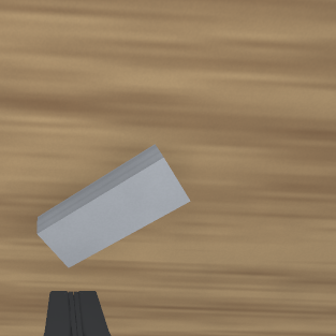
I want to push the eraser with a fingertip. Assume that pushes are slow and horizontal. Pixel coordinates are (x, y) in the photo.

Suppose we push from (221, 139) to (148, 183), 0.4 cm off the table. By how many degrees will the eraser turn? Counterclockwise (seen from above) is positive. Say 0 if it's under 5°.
0
